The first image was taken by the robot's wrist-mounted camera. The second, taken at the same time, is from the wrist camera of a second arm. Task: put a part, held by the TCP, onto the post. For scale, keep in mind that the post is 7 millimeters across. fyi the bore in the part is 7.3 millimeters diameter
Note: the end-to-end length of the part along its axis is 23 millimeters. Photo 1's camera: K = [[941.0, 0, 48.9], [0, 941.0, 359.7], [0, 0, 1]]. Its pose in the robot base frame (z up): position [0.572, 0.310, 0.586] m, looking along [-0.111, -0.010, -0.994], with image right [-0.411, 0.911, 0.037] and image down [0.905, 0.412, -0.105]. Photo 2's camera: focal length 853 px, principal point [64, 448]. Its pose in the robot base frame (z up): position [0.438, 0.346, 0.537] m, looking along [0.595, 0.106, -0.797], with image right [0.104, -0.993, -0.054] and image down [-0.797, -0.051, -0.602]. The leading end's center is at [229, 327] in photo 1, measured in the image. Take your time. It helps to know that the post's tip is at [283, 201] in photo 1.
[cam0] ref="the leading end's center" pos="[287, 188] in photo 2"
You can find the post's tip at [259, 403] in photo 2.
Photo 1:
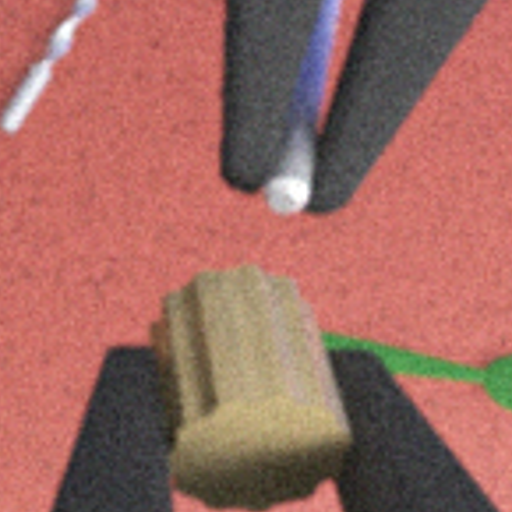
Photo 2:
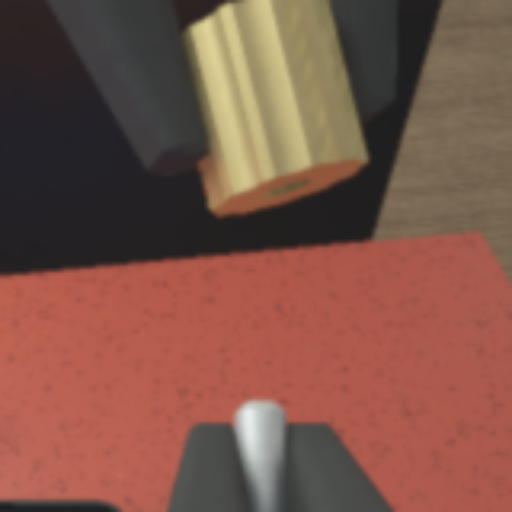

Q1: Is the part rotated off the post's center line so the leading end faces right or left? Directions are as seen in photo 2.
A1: Right
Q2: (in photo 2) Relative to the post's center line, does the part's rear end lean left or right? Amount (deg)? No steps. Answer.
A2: Left, 13°
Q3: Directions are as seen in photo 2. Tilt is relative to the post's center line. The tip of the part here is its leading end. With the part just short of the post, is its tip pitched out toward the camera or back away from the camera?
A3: Back away from the camera
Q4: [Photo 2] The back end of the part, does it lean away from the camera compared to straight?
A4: No
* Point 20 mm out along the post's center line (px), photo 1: [266, 290]
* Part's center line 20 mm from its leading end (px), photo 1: [253, 439]
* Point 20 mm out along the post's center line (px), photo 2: [256, 265]
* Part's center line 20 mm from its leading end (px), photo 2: [252, 49]
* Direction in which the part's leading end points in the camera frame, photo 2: [0.26, 0.96, 0.04]
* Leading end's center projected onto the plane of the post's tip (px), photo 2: [293, 401]
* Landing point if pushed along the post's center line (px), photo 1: [260, 185]
